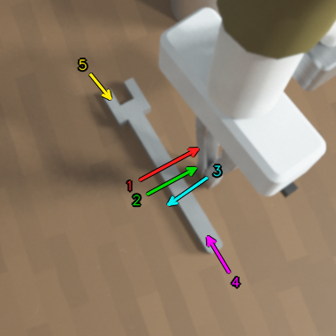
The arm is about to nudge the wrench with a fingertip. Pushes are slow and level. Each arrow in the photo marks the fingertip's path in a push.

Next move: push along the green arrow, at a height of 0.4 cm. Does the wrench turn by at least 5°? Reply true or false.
true
